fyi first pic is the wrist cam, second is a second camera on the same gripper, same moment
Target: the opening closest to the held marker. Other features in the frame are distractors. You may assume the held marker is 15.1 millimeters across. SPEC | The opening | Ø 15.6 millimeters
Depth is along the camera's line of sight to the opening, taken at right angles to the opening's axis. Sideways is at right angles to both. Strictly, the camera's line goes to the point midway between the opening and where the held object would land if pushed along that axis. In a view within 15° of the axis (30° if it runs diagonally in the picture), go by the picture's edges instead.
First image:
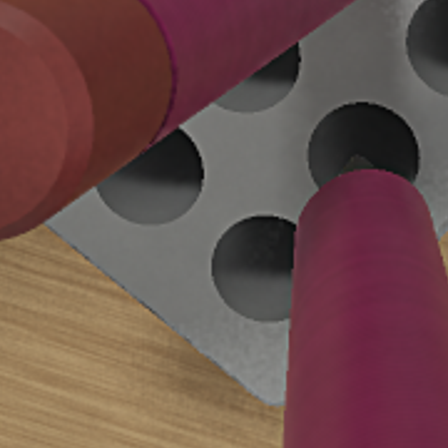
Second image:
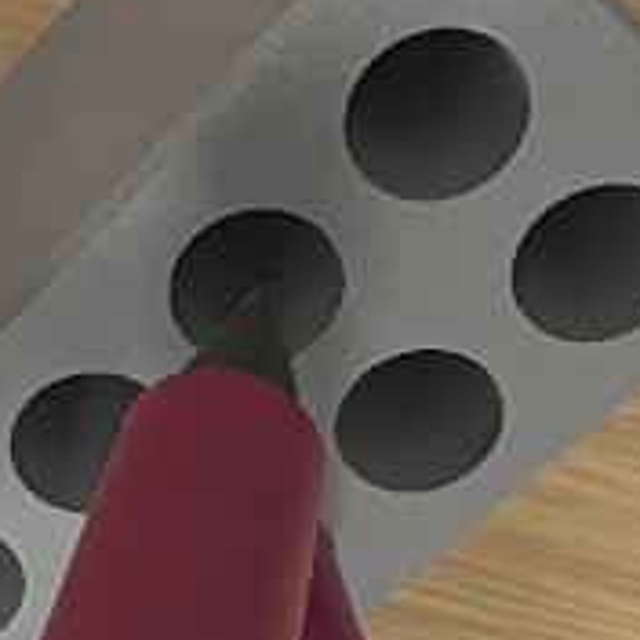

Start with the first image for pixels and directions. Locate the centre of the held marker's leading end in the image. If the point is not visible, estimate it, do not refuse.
(356, 160)
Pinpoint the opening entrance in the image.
(363, 157)
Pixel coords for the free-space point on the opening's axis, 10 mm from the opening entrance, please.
(343, 183)
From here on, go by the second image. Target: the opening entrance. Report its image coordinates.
(256, 289)
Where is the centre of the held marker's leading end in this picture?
(266, 288)
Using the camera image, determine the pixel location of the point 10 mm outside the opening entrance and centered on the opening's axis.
(276, 344)
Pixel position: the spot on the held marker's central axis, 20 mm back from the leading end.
(235, 406)
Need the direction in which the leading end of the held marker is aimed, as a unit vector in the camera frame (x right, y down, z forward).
[0.27, -0.44, 0.86]
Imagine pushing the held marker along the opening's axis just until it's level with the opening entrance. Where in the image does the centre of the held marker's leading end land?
(266, 286)
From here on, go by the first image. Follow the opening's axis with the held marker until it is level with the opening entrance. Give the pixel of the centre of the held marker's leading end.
(357, 159)
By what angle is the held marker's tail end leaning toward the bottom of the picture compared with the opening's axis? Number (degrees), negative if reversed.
-0.8
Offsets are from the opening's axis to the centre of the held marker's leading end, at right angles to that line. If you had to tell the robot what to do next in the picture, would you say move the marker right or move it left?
I'd say move it right.
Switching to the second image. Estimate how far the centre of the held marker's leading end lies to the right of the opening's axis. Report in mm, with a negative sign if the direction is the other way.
0.9
